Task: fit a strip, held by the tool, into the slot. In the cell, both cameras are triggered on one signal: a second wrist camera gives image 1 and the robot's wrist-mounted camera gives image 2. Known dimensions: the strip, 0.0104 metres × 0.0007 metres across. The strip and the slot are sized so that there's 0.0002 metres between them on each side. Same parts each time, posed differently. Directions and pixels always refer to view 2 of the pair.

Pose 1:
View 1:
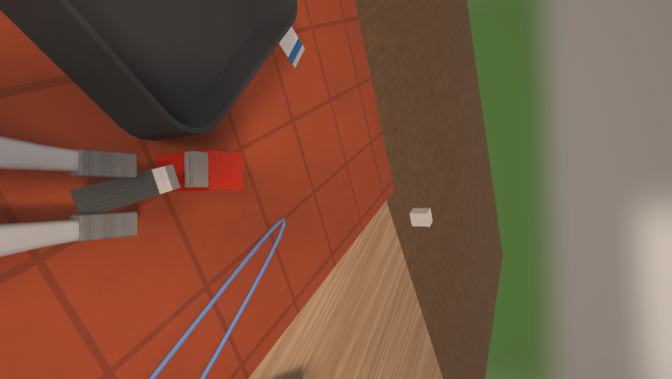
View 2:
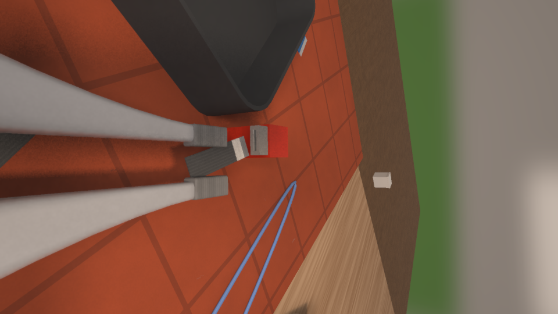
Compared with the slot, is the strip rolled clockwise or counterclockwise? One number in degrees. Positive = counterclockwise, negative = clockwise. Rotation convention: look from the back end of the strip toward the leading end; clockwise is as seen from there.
6

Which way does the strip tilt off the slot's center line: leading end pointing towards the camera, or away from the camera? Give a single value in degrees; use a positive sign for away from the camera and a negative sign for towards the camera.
2

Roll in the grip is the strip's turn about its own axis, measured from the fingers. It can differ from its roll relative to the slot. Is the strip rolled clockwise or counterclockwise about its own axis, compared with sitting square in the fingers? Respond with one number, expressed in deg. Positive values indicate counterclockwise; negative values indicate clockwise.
6

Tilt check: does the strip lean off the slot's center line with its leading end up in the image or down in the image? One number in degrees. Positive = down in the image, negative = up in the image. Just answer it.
-16

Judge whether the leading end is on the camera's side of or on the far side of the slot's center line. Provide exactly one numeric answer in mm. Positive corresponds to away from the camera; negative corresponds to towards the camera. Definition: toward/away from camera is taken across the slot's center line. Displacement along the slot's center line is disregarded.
2.0
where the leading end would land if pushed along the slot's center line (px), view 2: (251, 146)

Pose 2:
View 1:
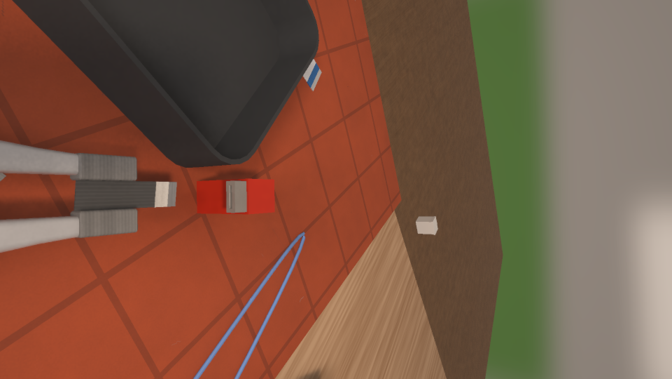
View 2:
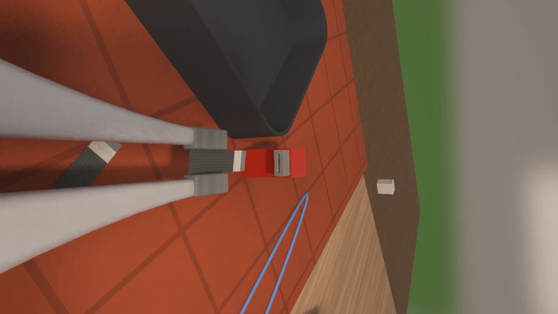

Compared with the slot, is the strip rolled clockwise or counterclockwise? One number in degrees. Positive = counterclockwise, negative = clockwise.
-7

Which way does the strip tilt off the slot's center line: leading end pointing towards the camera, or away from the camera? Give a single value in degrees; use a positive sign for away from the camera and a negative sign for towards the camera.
4

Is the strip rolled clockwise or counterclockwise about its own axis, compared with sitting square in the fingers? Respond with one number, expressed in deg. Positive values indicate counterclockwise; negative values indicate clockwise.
-7

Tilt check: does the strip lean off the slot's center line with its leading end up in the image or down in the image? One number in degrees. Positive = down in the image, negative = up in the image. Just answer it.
0

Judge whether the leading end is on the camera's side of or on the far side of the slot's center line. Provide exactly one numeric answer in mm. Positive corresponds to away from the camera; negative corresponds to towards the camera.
3.3
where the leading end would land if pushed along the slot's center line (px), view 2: (273, 160)

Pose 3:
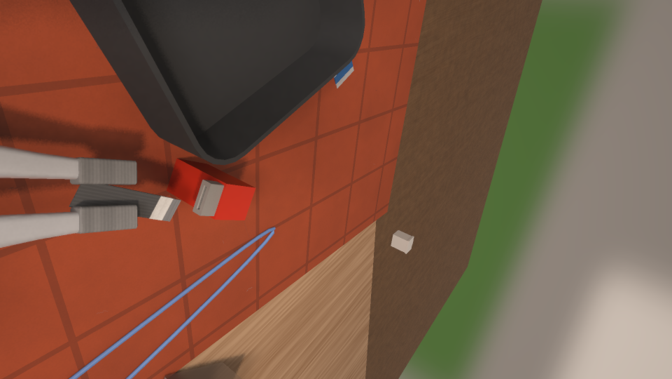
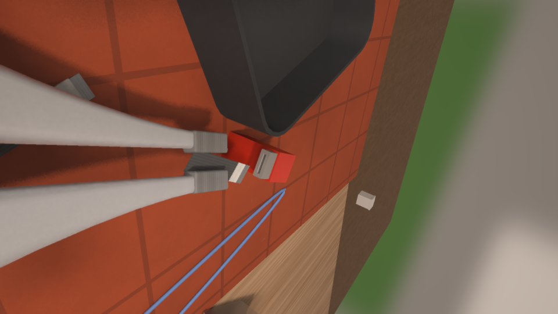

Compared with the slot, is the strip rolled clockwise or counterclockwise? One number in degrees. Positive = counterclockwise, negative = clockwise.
-7

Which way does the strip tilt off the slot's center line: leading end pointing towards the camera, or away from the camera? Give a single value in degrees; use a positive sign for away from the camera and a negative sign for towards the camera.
2

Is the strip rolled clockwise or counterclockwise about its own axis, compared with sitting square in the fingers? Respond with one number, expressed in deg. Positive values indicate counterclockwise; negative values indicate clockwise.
-29

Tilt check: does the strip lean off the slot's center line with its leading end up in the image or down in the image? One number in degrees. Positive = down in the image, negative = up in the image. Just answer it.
6

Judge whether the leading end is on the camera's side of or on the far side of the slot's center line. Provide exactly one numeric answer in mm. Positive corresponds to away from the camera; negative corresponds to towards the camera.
2.4
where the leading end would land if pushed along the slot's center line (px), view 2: (256, 175)
